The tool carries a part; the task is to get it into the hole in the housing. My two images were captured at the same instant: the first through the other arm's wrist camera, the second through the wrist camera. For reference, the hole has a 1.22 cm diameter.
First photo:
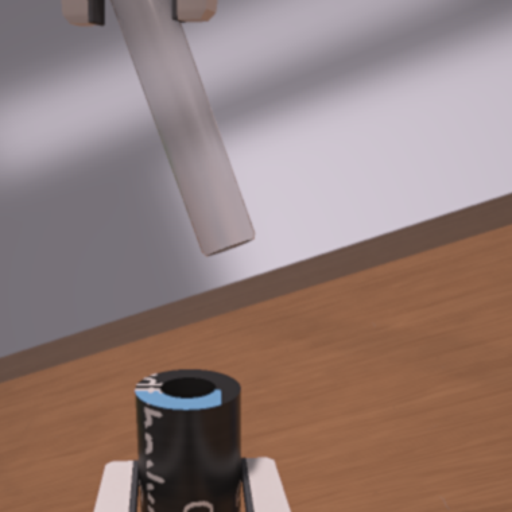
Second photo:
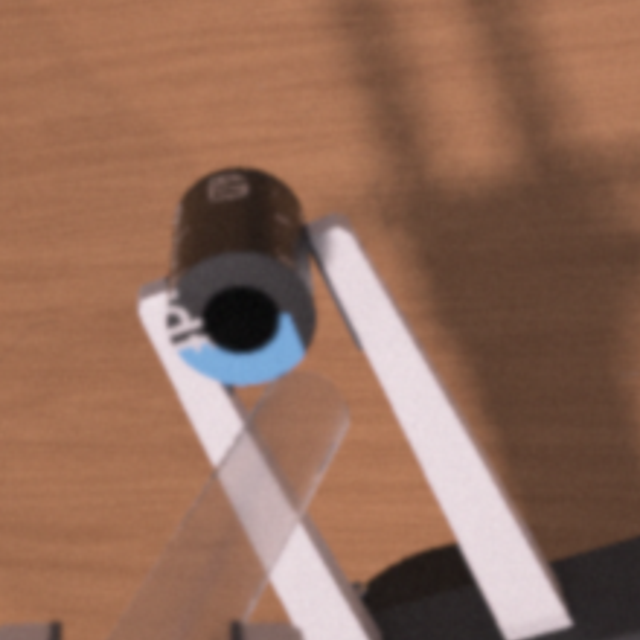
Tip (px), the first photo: (230, 247)
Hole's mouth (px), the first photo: (187, 387)
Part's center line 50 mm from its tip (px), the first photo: (144, 7)
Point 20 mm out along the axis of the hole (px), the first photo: (185, 297)
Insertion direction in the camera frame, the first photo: [0.03, 0.97, 0.24]
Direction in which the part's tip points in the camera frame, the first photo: [0.35, 0.93, 0.10]
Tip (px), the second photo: (308, 405)
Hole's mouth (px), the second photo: (240, 320)
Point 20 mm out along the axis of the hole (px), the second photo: (242, 389)
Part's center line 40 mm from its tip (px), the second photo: (197, 596)
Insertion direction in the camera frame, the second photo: [0.09, -0.44, 0.89]
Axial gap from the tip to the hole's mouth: 30.1 mm
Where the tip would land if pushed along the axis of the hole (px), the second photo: (297, 297)
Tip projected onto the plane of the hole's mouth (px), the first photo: (231, 386)
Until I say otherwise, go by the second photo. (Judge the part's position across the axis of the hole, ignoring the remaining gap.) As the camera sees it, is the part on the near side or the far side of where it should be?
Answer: the near side
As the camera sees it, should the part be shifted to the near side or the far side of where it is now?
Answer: the far side
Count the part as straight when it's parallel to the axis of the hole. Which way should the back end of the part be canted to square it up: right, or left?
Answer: It should be canted right.
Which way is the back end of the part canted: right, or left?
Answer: It's canted left.
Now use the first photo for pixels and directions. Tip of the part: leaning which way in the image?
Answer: Right
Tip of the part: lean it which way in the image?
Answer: Left
